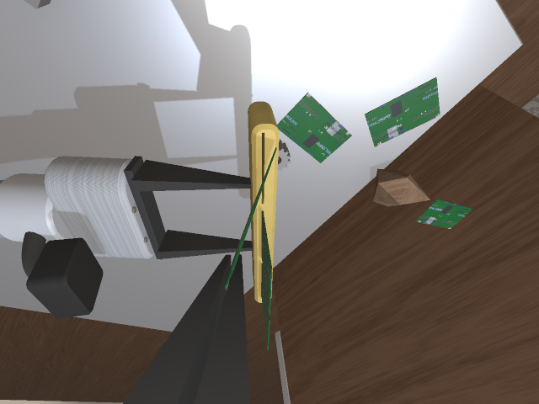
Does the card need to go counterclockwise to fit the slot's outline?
Yes
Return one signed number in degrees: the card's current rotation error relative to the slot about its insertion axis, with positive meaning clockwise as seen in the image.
16
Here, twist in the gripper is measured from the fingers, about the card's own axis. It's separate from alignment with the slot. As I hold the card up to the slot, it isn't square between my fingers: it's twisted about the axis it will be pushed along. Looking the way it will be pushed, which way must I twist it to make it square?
Counterclockwise
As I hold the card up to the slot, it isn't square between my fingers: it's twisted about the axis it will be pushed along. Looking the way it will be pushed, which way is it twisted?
Clockwise
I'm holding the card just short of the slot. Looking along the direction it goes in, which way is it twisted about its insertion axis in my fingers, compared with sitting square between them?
Clockwise
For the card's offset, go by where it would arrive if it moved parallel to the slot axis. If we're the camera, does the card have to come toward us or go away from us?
toward us
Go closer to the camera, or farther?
Closer.
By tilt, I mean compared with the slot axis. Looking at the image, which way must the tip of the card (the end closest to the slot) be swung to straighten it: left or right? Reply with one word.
left
